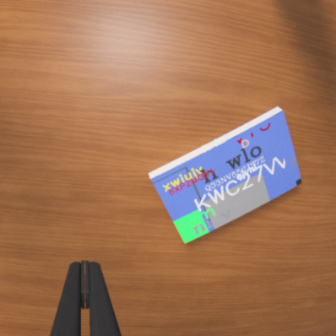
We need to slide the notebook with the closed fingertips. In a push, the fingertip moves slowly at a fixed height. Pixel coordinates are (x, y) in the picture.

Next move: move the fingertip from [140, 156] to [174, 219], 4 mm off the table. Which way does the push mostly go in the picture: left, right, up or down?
down

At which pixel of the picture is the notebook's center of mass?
[231, 178]

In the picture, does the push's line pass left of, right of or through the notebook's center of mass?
Left of it

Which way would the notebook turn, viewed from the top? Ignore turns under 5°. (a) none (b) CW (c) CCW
c
